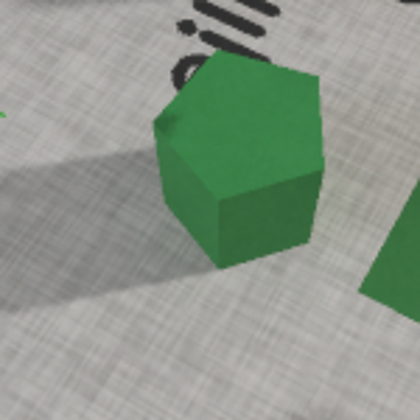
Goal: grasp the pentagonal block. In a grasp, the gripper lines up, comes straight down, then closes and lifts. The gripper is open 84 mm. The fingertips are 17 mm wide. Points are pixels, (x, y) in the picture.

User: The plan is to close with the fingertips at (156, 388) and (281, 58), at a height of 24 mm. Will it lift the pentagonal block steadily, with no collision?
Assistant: Yes
